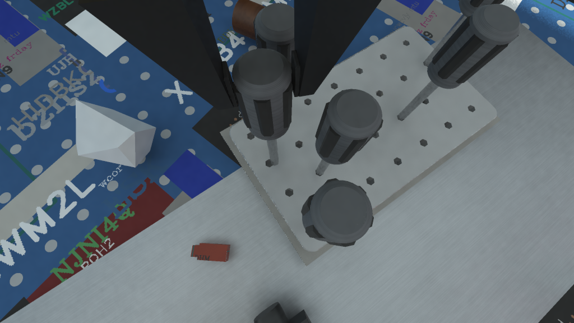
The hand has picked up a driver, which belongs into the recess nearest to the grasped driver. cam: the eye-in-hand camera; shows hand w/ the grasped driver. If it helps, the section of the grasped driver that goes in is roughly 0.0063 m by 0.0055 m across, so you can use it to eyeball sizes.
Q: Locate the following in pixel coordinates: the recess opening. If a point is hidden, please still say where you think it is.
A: [269, 163]
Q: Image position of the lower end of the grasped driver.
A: [274, 162]
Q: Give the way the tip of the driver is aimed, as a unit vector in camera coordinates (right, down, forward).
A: [0.00, 0.33, 0.94]
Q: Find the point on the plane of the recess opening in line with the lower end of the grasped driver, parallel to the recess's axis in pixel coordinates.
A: [275, 163]
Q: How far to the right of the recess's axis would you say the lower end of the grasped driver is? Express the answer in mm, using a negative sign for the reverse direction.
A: 4.4
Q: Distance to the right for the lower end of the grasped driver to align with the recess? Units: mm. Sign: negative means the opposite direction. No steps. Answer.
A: -4.4
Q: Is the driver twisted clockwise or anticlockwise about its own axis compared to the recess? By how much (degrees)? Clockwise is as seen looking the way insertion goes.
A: Hard to tell from this view: somewhere between 38.0° clockwise and 7.0° clockwise. A closer look or another angle would help.
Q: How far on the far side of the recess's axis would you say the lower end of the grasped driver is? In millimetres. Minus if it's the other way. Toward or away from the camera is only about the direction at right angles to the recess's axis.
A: -1.0
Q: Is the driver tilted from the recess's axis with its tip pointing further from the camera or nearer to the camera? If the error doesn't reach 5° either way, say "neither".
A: neither
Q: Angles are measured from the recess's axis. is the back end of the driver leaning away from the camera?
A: yes
